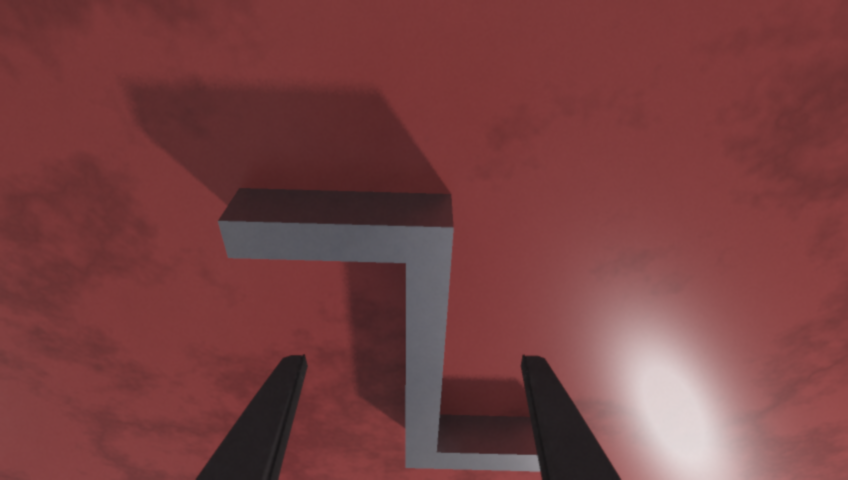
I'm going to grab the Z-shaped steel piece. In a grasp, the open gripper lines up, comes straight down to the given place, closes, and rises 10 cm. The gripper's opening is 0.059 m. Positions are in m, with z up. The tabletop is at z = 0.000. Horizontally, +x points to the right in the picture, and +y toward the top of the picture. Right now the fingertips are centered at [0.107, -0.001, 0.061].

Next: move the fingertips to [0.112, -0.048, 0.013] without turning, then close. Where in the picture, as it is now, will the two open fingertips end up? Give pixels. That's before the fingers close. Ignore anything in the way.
[362, 343] and [503, 343]

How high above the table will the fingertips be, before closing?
0.013 m

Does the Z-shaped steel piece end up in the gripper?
Yes.
